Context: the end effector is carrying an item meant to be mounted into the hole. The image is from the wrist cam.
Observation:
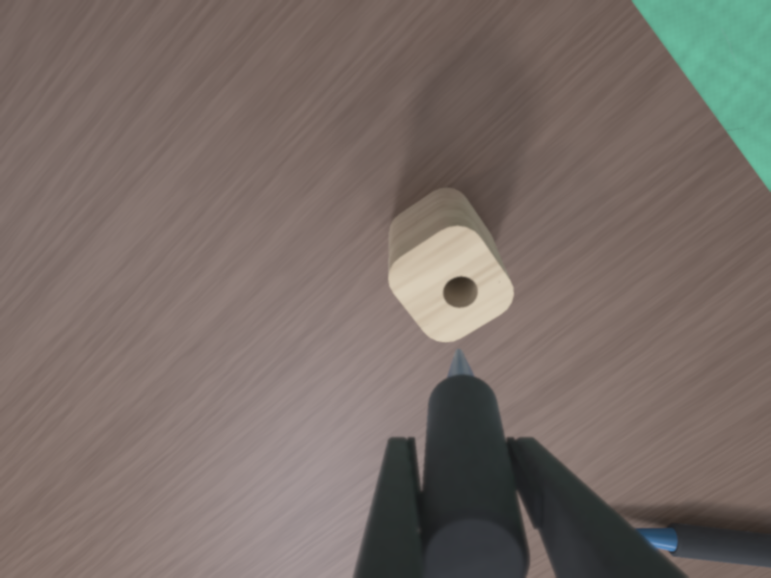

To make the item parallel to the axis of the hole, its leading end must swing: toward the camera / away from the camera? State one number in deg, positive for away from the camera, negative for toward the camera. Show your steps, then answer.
Leading end at (458, 352)
50 mm back along its center line: (464, 436)
If it were straight, that would be at (484, 491)
The difference has a component of 51.9 px toward the camera
At about 4.34 px/mm, that's 51.9 / 4.34 = 12.0 mm
Its tail end leans asin(12.0 / 50) = 14° that way, so its leading end points away from the camera
Answer: -14

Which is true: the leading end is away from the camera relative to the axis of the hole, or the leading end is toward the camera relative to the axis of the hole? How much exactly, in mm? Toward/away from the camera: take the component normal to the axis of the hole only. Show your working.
Leading end at (458, 352), hole at (460, 292)
Gap along the axis ≈ 30.5 mm
Pushed straight in, it lands at (449, 300)
Its miss has a component of 5.5 px away from the camera
Scale that way ≈ 2.99 px/mm
Offset = 5.5 / 2.99 = 1.8 mm
Answer: away, 1.8 mm

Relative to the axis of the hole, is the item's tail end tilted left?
yes

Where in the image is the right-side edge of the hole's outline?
(477, 288)

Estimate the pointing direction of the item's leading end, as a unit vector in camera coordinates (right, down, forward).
[0.09, -0.20, 0.97]

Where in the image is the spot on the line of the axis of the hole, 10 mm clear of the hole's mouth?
(463, 307)

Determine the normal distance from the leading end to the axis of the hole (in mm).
4.2 mm
